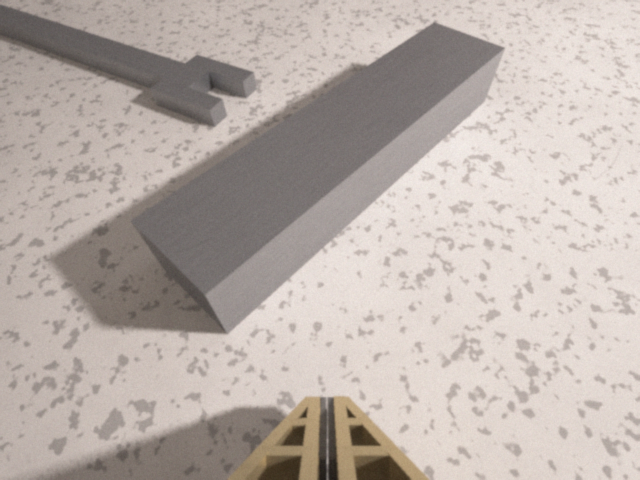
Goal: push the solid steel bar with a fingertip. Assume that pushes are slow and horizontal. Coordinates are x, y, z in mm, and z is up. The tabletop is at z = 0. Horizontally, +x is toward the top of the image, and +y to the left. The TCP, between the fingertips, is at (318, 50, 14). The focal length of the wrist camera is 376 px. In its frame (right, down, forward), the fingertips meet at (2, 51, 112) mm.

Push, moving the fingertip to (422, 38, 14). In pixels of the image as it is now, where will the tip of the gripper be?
(350, 166)

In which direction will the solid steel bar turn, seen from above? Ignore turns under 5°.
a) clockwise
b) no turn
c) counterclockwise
a
